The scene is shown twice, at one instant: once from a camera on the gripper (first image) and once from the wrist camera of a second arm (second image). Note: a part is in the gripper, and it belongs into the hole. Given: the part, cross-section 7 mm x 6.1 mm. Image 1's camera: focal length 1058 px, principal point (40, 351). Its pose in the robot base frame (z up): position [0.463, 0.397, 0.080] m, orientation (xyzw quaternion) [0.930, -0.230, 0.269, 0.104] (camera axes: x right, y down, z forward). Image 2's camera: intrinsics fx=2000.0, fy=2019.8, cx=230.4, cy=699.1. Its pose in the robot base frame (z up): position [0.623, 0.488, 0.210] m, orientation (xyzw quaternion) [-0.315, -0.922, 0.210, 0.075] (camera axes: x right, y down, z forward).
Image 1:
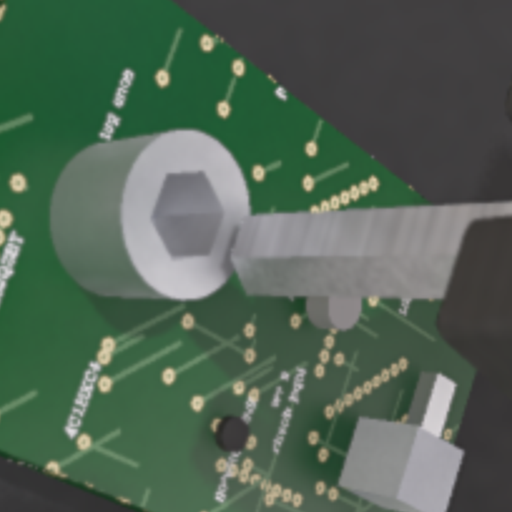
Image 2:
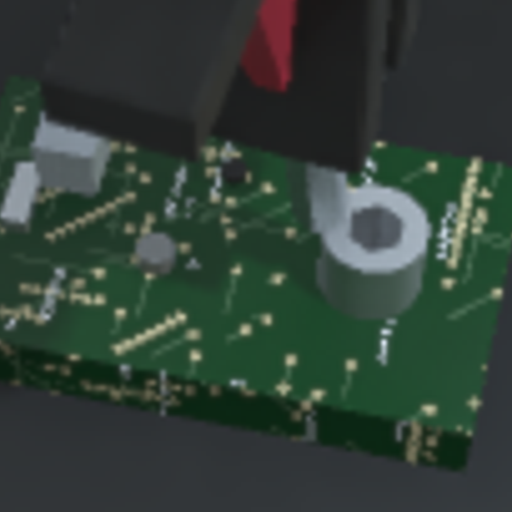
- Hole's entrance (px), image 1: (188, 215)
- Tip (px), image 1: (255, 254)
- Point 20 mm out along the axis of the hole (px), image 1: (407, 202)
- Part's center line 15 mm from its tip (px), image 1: (432, 251)
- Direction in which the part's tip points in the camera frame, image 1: [-0.65, -0.06, 0.76]
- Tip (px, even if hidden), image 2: (321, 211)
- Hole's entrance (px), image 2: (375, 228)
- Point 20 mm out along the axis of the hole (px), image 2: (388, 111)
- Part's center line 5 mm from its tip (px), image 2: (317, 185)
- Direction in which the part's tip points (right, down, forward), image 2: [0.12, 0.40, 0.91]
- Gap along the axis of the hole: 1.0 mm
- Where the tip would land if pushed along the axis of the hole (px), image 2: (320, 217)
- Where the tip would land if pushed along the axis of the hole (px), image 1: (246, 254)
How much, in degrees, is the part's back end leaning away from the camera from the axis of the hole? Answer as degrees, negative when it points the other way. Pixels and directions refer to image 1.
8
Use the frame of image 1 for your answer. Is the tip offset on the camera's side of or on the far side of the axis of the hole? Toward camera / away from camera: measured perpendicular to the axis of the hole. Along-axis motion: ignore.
Far side
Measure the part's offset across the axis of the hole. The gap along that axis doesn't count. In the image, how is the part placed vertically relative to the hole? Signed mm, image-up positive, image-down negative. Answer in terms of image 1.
-3.2 mm
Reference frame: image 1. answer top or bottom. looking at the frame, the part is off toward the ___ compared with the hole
bottom
